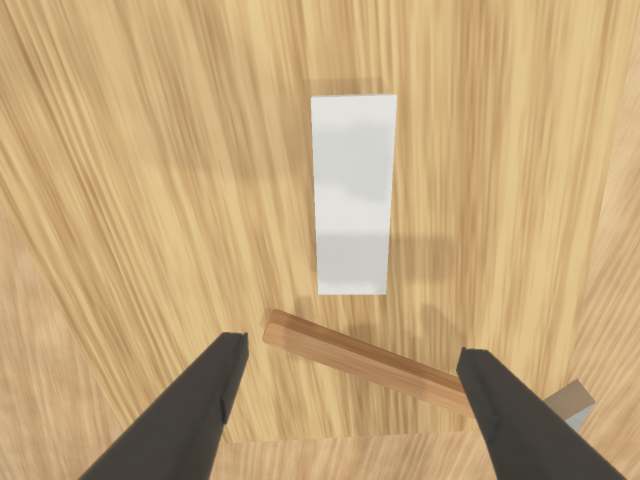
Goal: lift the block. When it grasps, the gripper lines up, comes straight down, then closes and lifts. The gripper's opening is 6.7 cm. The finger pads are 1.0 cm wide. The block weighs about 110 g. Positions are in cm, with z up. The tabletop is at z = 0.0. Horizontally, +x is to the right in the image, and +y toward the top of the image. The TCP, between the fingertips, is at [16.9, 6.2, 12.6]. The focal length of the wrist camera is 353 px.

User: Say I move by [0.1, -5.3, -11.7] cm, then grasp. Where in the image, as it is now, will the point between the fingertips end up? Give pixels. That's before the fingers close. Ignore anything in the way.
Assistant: [344, 292]

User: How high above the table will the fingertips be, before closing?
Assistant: 0.9 cm

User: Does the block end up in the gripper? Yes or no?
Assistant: No
